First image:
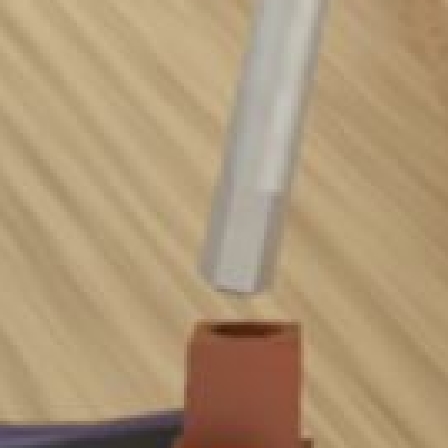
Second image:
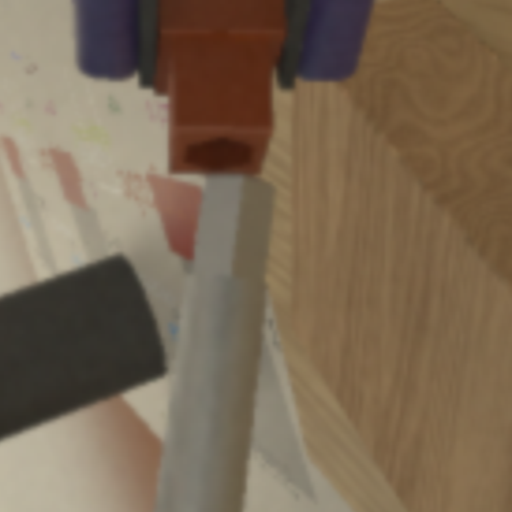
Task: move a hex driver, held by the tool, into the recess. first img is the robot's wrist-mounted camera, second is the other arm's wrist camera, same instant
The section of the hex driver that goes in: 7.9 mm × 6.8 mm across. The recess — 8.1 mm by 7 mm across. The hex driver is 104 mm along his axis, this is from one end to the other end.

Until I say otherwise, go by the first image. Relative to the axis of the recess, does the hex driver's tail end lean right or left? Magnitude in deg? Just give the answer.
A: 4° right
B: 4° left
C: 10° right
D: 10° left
C
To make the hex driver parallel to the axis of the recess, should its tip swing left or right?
Right
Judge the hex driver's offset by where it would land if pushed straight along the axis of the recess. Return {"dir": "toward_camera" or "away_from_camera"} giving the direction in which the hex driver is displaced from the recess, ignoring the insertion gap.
{"dir": "away_from_camera"}
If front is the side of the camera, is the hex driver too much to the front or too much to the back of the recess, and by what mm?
Too much to the back, 2 mm.
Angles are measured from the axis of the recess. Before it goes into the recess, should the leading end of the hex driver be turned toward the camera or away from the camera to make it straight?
toward
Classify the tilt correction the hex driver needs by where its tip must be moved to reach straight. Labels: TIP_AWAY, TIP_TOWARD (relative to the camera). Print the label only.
TIP_TOWARD
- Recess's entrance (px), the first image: [246, 329]
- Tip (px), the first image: [233, 284]
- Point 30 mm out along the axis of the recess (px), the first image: [257, 13]
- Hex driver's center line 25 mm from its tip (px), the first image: [284, 31]
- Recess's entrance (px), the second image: [219, 154]
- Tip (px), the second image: [239, 182]
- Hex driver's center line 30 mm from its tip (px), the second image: [199, 505]
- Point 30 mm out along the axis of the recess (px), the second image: [229, 463]
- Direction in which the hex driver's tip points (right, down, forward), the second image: [0.15, -0.92, 0.36]
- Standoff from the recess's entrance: 4 mm
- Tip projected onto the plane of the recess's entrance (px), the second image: [238, 148]
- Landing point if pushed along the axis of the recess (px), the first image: [232, 326]
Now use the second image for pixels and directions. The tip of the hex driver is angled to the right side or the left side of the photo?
It is angled to the right side.
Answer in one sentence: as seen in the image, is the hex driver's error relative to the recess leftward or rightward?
Its error is rightward.
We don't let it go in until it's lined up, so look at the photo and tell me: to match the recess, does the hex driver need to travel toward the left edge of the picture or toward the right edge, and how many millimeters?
Toward the left edge, 2 mm
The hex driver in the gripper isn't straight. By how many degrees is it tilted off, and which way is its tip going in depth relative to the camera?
10°, tip toward the camera
